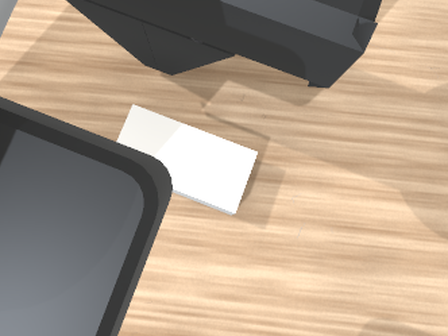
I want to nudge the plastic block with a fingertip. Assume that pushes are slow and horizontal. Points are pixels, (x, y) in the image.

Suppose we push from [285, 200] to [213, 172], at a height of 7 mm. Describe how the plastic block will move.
It slides along with almost no turn.

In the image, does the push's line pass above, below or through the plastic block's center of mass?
Through it

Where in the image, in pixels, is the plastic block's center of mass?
[182, 160]

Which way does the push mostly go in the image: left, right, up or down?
left
